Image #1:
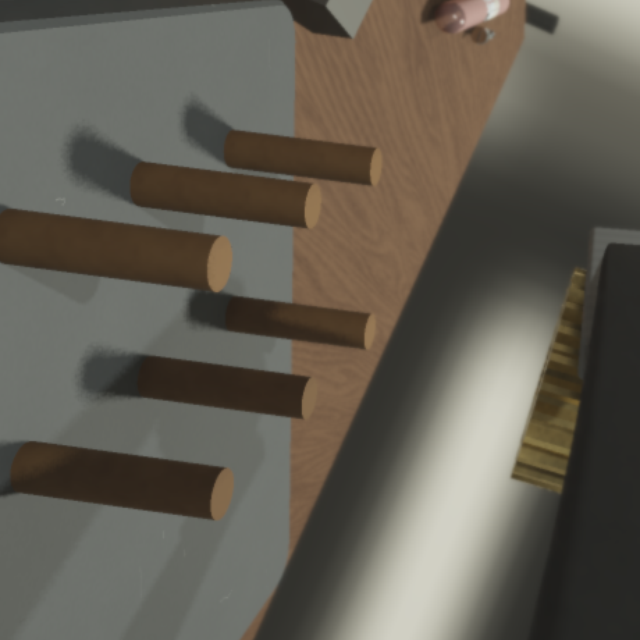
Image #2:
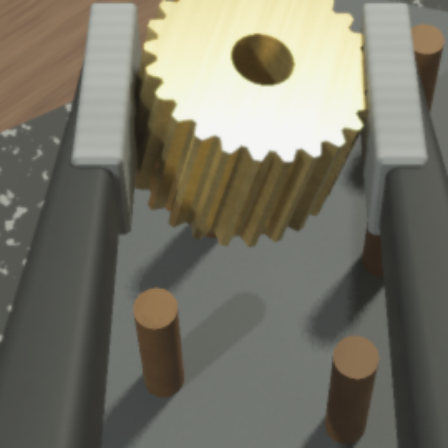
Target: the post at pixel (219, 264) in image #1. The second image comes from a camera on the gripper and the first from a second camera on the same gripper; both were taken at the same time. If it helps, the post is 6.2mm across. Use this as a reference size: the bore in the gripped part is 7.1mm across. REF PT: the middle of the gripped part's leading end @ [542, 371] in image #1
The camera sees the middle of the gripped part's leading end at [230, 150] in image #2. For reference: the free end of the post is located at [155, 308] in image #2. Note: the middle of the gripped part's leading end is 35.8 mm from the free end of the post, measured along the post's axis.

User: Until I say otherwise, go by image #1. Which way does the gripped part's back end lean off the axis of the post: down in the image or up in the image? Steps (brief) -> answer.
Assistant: Leading end at [542, 371]
10 mm back along its center line: [625, 396]
If it were straight, that would be at [628, 383]
The difference has a component of 14.4 px down in the image
At about 8.64 px/mm, that's 14.4 / 8.64 = 1.7 mm
Its back end leans asin(1.7 / 10) = 10° that way, so its leading end points up in the image
Answer: down
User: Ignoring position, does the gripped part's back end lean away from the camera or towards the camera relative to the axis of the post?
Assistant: away
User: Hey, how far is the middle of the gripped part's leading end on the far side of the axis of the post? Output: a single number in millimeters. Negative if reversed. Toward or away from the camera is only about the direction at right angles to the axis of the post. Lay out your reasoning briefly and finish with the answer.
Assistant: Image #1: leading end at [542, 371], post at [219, 264]
Image #2: leading end at [230, 150], post at [155, 308]
Let g be the gap along the axis, d the offset away from image #1's camera, and s the offset downward in image #1
s ≈ 7.2 mm
In image #1 it looks 36.1 mm out along the axis: 0.92 g + 0.4 d - 0.01 s = 36.1
In image #2 it looks 11.0 mm across the axis (right is positive): 0.71 d + 0.71 s = 11.0
Solving: g = 35.7 mm, d = 8.3 mm
Answer: 8.3
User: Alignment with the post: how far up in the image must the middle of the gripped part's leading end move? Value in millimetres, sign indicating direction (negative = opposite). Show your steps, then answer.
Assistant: Leading end at [542, 371], post at [219, 264]
Gap along the axis ≈ 35.8 mm
Pushed straight on, it lands at [240, 331]
Its miss has a component of 64.1 px down in the image
Scale that way ≈ 8.85 px/mm
Offset = 64.1 / 8.85 = 7.2 mm
Answer: 7.2
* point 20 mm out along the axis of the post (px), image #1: [400, 287]
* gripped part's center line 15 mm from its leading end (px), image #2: [256, 76]
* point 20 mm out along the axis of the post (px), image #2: [146, 236]
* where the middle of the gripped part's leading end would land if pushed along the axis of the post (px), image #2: [233, 291]
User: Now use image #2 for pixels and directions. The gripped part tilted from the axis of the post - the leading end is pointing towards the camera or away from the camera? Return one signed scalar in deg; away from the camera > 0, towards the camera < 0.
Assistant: 1
